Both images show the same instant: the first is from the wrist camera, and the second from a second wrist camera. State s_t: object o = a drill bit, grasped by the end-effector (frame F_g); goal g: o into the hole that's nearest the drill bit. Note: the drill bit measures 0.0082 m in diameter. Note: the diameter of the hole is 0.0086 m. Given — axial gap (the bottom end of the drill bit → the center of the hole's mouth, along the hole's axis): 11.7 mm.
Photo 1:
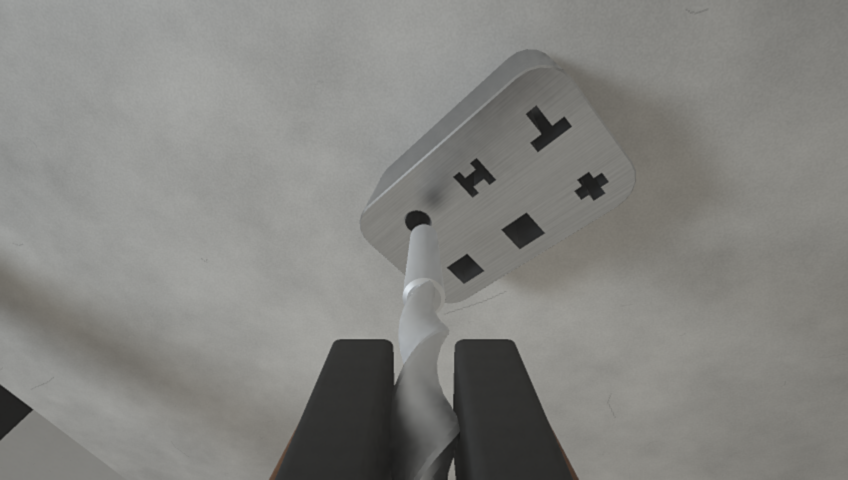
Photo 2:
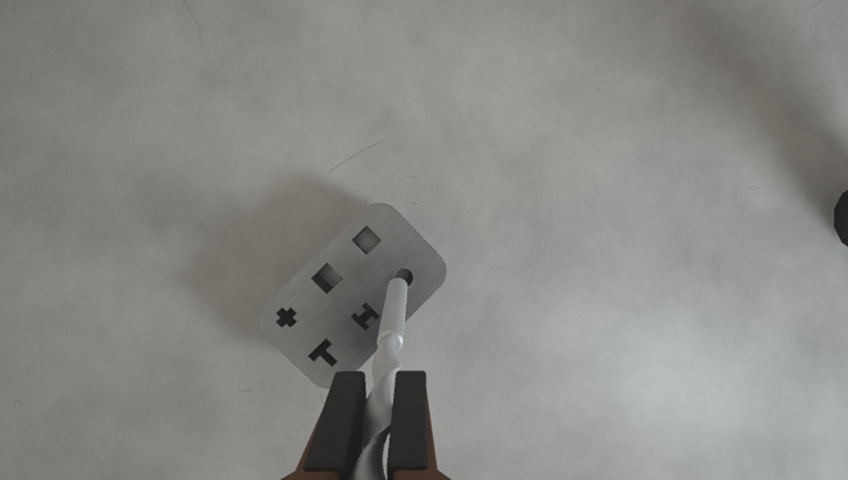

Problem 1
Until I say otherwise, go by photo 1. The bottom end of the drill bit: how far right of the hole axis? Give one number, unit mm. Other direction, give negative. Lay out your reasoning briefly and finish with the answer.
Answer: Leading end at (423, 237), hole at (417, 222)
Gap along the axis ≈ 11.7 mm
Pushed straight in, it lands at (428, 218)
Its miss has a component of 9.2 px right
Scale that way ≈ 3.07 px/mm
Offset = 9.2 / 3.07 = 3.0 mm
Answer: 3.0
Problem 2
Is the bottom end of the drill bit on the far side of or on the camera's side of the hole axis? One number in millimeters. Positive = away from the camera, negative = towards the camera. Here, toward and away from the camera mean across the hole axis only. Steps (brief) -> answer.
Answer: Leading end at (423, 237), hole at (417, 222)
Gap along the axis ≈ 11.7 mm
Pushed straight in, it lands at (428, 218)
Its miss has a component of 7.2 px towards the camera
Scale that way ≈ 2.65 px/mm
Offset = 7.2 / 2.65 = 2.7 mm
Answer: -2.7
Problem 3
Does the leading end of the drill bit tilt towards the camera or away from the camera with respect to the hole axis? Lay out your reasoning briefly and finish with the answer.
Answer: If it were straight, the drill bit would be seen about 33° from end-on
It's seen about 15° from end-on
Its tail end leans 33 - 15 = 18° towards the camera, so its leading end points away from the camera
Answer: away
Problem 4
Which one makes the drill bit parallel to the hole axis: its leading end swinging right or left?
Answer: right
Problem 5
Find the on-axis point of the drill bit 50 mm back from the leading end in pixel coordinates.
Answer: (423, 312)
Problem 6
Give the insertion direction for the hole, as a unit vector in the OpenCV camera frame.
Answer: [0.12, -0.53, 0.84]
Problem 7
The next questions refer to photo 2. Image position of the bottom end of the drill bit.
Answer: (397, 286)
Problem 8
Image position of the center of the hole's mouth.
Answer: (404, 278)
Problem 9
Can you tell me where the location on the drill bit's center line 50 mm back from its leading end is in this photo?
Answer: (388, 353)
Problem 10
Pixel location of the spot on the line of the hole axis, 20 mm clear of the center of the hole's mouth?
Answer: (407, 283)
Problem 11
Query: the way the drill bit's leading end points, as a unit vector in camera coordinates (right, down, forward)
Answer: [-0.01, -0.29, 0.96]
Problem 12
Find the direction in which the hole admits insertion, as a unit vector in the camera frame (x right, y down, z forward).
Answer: [-0.13, 0.00, 0.99]
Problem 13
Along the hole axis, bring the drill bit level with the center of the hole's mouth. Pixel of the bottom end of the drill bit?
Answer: (396, 283)
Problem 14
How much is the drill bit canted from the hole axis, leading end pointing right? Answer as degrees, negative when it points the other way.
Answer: 6
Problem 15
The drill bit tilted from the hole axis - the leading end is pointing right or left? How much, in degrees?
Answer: right, 6°
